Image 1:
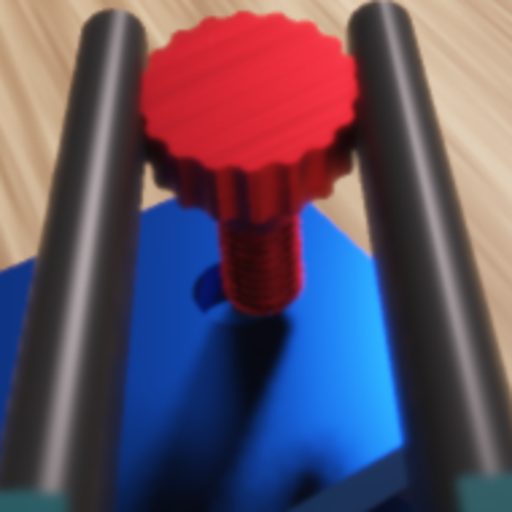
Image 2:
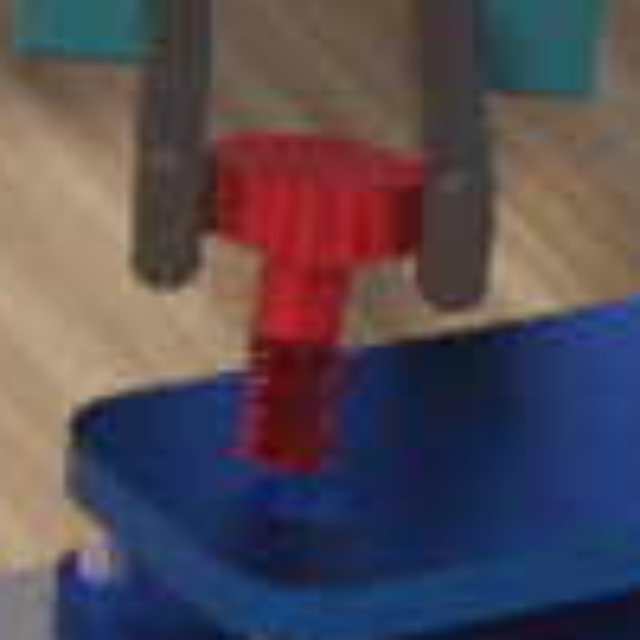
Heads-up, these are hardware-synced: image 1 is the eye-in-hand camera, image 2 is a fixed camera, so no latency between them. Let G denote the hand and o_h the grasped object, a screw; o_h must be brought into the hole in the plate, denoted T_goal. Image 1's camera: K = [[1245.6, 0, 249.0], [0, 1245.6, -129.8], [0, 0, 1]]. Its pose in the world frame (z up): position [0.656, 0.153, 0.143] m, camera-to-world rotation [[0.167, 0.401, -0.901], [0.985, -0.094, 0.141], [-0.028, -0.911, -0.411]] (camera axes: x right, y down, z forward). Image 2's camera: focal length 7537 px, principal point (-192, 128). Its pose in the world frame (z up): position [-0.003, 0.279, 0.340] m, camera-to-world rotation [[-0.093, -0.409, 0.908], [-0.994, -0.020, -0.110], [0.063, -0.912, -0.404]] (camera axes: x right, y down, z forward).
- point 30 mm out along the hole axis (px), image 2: (336, 174)
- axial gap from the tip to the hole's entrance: 2.4 mm
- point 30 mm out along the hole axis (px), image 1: (228, 29)
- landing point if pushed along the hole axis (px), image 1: (263, 301)
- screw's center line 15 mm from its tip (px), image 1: (254, 176)

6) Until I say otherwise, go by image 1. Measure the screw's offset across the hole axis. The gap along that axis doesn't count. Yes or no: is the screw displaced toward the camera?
Yes

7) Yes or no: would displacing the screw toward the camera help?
No
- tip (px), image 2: (279, 459)
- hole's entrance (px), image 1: (239, 290)
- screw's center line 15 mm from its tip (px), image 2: (300, 290)
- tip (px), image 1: (263, 282)

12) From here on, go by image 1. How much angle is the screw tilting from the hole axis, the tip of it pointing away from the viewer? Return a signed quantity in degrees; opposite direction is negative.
+10

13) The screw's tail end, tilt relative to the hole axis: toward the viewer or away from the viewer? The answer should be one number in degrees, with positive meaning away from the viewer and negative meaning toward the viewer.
-10
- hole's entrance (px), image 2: (304, 495)
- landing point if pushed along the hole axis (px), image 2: (276, 484)
